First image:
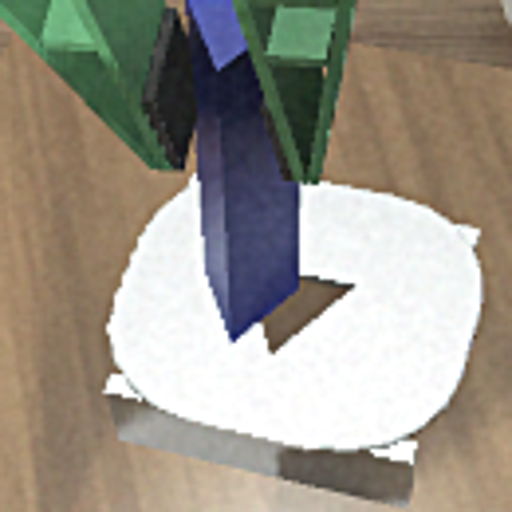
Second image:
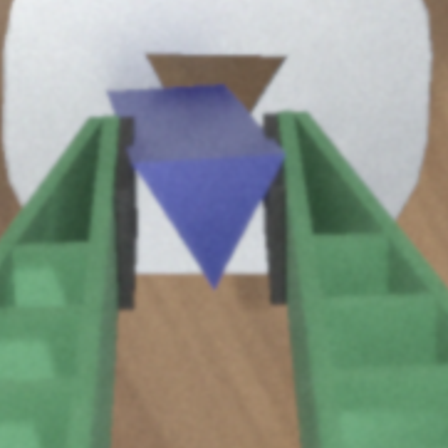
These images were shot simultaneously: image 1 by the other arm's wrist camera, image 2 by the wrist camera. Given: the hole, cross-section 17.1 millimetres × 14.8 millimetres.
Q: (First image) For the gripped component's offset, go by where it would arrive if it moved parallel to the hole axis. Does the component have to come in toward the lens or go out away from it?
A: out
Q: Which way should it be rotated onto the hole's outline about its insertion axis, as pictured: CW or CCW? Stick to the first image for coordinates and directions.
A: CW
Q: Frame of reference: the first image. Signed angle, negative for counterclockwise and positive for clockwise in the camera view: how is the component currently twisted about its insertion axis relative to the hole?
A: -4°
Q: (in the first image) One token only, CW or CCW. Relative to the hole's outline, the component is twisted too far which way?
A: CCW
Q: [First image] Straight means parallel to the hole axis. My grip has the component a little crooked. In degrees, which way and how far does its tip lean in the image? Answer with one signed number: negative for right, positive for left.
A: 3°
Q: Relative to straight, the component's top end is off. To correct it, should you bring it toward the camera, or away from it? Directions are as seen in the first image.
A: toward
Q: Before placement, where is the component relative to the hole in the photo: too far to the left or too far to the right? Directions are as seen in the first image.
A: It's too far to the left.
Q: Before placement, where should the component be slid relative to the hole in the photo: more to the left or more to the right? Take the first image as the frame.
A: It should be slid more to the right.
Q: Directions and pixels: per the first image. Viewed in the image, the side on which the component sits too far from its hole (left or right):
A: Left
